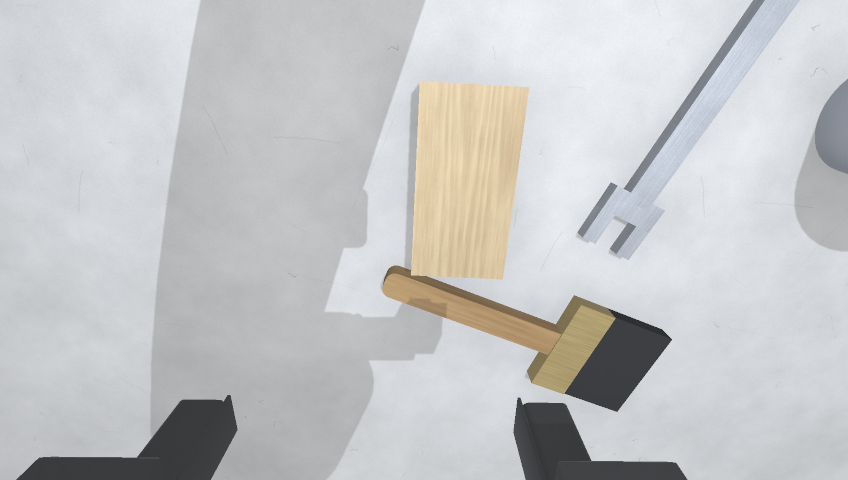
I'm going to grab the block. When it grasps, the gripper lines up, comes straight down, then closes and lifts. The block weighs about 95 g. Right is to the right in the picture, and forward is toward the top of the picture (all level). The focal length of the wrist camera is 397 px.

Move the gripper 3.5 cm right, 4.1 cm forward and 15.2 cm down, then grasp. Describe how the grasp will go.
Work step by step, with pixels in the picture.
Open fingertips: (409, 140) and (525, 142)
Their height above the table: 1.4 cm
Way in: clear.
The fingers overlap it by 1.4 cm from their tips.
Width at the pads: 5.3 cm
Once gripped, the pads press on it head-on.
Weight: about 95 g
Center of mass: (462, 183), 2.3 cm horizontally from the middle of where it's gripped
The pads can hold that.
Answer: It's held firmly, and lifts cleanly.
